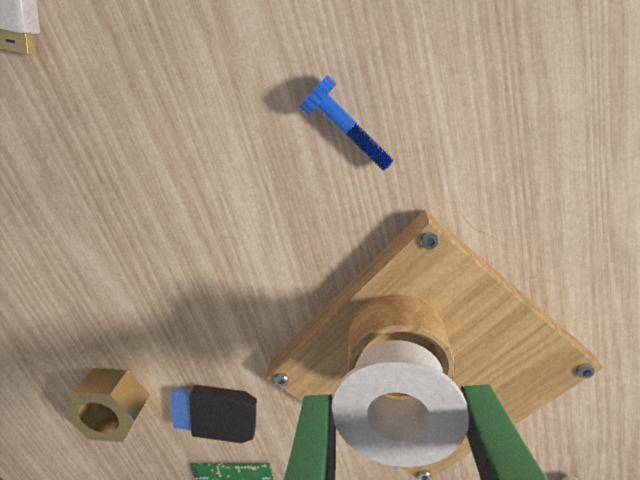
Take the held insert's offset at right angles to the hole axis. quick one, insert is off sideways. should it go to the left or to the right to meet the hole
to the right
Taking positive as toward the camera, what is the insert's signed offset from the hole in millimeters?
+8 mm
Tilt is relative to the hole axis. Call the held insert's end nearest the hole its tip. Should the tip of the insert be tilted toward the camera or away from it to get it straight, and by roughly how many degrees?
Toward the camera, 3.5°
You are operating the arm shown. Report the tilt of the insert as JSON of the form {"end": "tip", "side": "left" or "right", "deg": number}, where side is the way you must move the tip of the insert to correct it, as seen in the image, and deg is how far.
{"end": "tip", "side": "left", "deg": 4.8}
